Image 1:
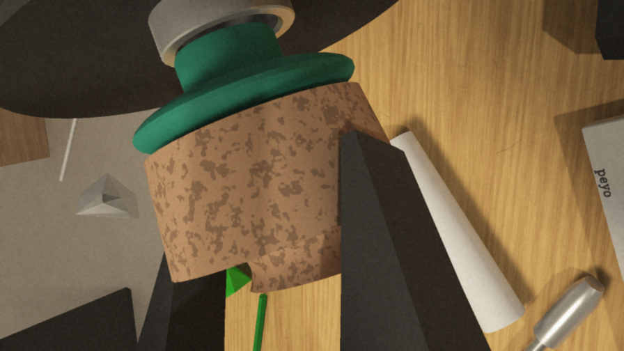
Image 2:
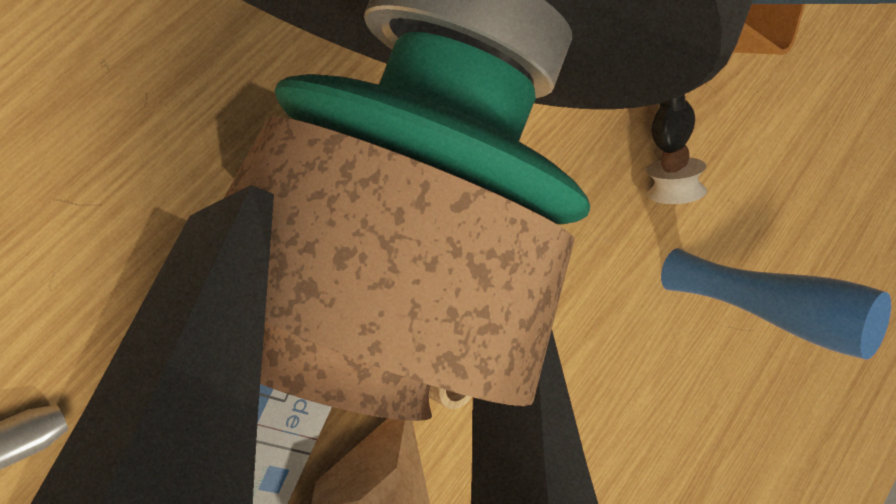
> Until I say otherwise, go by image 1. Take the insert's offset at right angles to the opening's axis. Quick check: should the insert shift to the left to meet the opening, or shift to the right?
It should shift to the right.
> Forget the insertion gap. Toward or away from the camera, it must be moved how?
Away from the camera
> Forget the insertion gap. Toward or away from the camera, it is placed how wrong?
Too much toward the camera
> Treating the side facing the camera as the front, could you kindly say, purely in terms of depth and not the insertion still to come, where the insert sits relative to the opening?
In front of it
